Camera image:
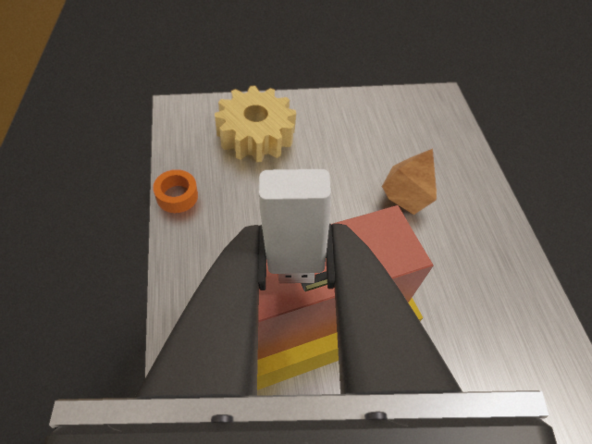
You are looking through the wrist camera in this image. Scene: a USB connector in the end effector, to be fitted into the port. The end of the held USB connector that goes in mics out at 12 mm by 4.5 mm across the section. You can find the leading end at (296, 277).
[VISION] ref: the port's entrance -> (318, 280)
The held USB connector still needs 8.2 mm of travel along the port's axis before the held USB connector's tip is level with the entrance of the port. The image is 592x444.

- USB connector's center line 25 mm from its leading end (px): (295, 240)
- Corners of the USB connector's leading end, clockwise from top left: (278, 271), (314, 271), (314, 283), (278, 283)
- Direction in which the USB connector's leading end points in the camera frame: [0.01, 0.53, 0.85]
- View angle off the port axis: 27°
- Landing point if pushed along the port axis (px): (294, 288)
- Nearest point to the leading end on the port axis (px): (321, 269)
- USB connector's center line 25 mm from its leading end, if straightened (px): (302, 238)

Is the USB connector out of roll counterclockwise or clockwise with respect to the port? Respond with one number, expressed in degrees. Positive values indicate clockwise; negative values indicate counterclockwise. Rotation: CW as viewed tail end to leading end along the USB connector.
20

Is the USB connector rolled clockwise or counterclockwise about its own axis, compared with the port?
Clockwise

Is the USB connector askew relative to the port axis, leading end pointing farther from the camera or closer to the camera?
Farther

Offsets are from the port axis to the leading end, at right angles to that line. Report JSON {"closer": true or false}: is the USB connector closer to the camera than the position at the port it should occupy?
{"closer": true}

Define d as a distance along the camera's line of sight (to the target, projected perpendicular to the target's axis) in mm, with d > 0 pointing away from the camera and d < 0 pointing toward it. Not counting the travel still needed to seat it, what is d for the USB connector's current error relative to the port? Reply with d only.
-5
